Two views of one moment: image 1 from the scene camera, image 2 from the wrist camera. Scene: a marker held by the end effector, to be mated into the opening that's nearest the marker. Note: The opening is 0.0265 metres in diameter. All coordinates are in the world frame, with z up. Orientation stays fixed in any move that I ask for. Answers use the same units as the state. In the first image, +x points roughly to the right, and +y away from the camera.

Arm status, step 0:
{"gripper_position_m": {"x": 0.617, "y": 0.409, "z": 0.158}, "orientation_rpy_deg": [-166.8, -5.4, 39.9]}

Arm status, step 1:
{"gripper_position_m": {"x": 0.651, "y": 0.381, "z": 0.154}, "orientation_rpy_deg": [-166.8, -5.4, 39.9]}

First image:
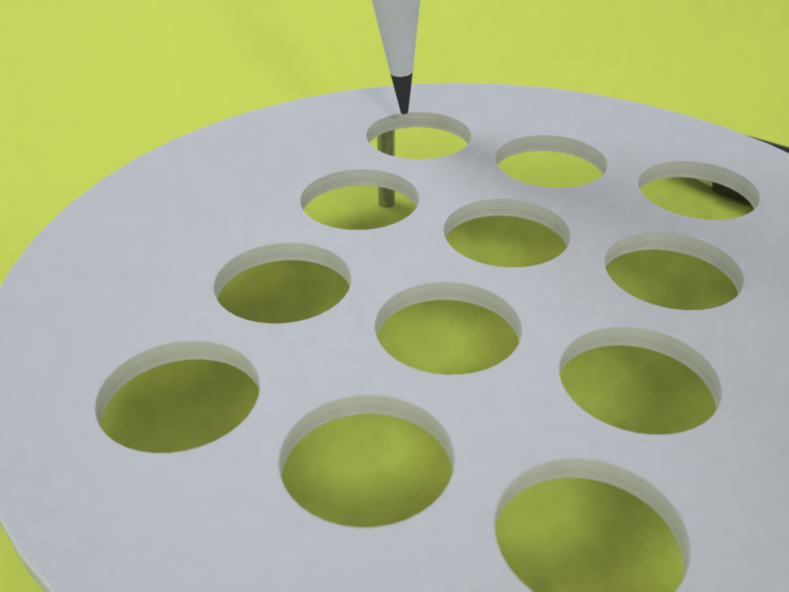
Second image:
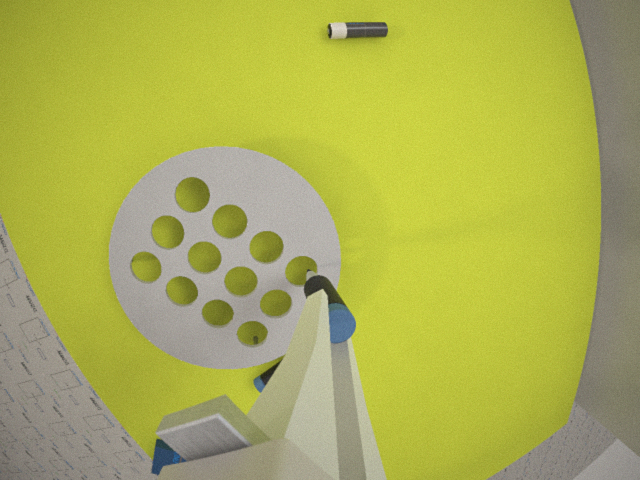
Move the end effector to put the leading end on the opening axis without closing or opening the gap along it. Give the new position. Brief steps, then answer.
Now at {"x": 0.651, "y": 0.381, "z": 0.154}
Move by {"x": 0.003, "y": -0.004, "z": 0.000}
x: 0.651 + 0.003 = 0.654
y: 0.381 - 0.004 = 0.377
z: 0.154 + 0.000 = 0.154
Answer: {"x": 0.654, "y": 0.377, "z": 0.154}

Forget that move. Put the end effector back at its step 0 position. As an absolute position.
{"x": 0.617, "y": 0.409, "z": 0.158}
